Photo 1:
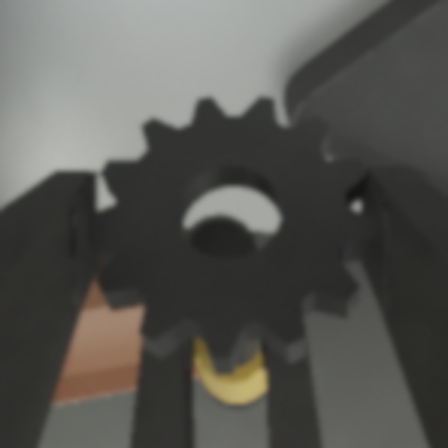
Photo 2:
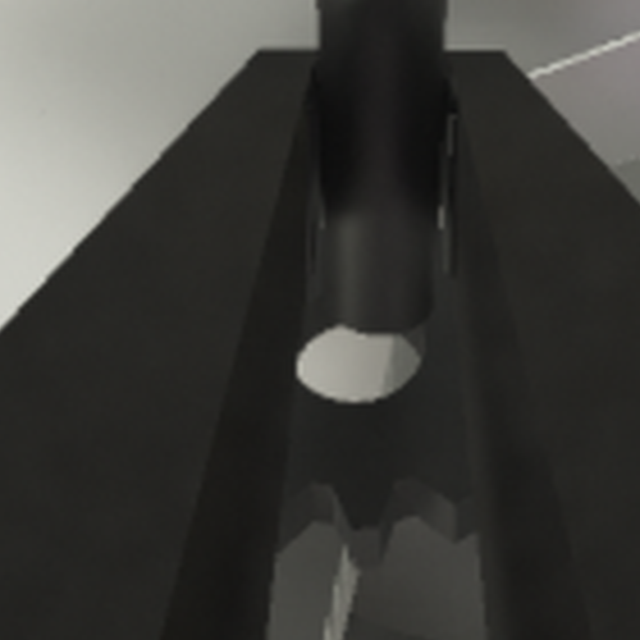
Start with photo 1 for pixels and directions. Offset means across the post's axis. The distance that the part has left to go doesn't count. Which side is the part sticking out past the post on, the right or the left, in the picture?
right
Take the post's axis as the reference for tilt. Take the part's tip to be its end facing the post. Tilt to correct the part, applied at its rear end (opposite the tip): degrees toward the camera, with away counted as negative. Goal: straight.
4.6°
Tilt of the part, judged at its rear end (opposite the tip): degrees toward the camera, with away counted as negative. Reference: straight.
-4.6°
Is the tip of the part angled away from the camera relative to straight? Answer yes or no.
no
